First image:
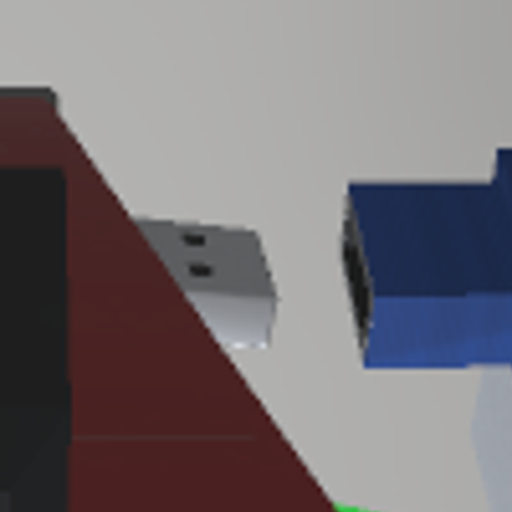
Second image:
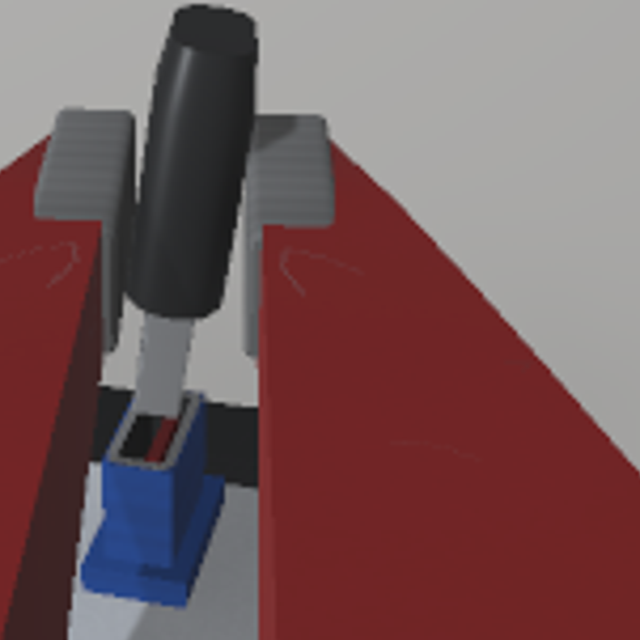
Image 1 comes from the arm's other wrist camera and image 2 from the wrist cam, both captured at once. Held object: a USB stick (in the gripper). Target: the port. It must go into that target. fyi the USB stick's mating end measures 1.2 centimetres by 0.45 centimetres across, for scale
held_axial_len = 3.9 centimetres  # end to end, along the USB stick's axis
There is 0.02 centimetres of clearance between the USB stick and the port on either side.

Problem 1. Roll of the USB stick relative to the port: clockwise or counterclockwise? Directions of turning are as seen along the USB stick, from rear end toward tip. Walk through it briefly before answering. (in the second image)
Across its tip, its midline runs from (136, 378) to (180, 384)
Matched to the port, that would run from (136, 375) to (179, 386)
So it's rolled about 12° counterclockwise
=> Counterclockwise
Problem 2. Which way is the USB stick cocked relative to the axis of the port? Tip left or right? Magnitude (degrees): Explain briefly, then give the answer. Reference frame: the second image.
Tip at (158, 381)
30 mm back along its center line: (201, 115)
If it were straight, that would be at (158, 108)
The difference has a component of 42.5 px right
At about 10.95 px/mm, that's 42.5 / 10.95 = 3.9 mm
Its rear end leans asin(3.9 / 30) = 7° that way, so its tip points left
=> Left, 7°
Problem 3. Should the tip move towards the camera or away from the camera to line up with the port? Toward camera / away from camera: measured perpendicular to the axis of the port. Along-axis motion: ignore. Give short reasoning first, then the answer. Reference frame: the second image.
The second image: tip at (158, 381), port at (155, 426)
The first image: tip at (263, 287), port at (356, 273)
Let g be the gap along the axis, d the offset away from the second image's camera, and s the offset to the right in the second image
s ≈ 0.3 mm
In the second image it looks 4.6 mm out along the axis: 0.81 g + 0.59 d = 4.6
In the first image it looks 7.3 mm out along the axis: 0.98 g + 0.16 d - 0.07 s = 7.3
Solving: g = 8.0 mm, d = -3.2 mm
=> Away
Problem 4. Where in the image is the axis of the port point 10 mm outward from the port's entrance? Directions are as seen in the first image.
(233, 275)
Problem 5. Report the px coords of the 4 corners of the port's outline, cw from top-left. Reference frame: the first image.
(348, 203), (370, 299), (363, 347), (342, 250)
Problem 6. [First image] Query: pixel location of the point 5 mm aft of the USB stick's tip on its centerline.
(200, 281)
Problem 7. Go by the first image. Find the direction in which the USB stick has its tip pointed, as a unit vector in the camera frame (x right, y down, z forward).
[0.99, 0.12, 0.05]
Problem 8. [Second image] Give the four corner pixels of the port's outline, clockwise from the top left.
(148, 391), (191, 397), (163, 464), (116, 456)
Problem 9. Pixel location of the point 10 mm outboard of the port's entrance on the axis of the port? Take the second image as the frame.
(155, 347)
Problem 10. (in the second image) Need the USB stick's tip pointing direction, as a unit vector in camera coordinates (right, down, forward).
[-0.15, 0.92, 0.35]
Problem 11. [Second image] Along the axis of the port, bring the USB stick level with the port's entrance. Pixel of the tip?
(158, 444)
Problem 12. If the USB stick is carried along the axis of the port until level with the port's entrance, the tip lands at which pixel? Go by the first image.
(363, 286)
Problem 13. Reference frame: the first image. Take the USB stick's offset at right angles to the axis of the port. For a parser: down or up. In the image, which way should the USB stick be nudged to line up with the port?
up
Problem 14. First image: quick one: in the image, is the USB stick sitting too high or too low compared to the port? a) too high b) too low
b
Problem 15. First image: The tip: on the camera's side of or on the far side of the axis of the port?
Camera's side
